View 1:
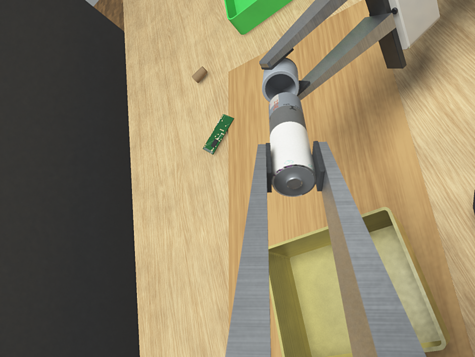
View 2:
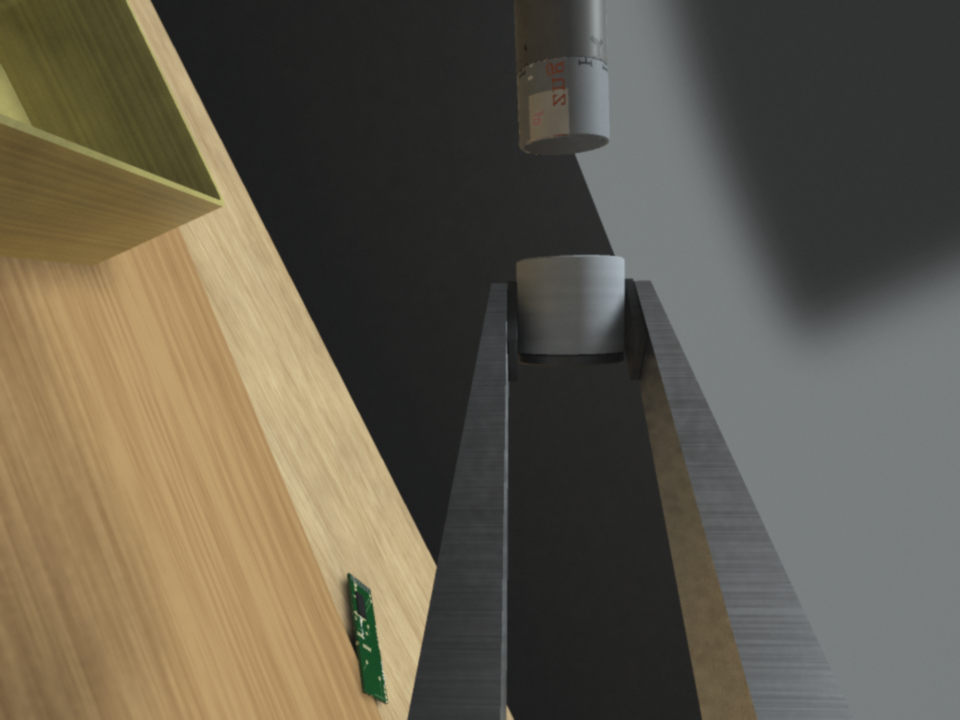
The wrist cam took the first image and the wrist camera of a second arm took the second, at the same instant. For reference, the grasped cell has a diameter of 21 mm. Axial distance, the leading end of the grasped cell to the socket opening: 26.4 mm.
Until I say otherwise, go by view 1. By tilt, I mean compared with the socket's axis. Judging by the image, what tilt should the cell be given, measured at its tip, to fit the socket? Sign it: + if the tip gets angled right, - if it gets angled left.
3°
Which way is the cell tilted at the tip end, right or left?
Left
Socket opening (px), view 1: [280, 88]
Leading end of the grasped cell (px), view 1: [285, 107]
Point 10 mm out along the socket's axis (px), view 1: [280, 95]
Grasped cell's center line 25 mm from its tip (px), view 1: [287, 128]
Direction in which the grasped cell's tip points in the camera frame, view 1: [0.04, -0.68, 0.73]
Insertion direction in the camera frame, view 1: [0.10, -0.68, 0.73]
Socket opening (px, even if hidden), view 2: [569, 260]
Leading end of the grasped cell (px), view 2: [564, 146]
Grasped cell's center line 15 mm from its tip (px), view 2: [562, 79]
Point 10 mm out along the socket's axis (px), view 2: [569, 218]
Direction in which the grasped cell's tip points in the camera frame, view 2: [0.05, 0.99, 0.13]
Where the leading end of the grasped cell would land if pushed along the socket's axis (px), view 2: [565, 259]
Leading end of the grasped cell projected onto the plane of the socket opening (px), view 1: [284, 88]
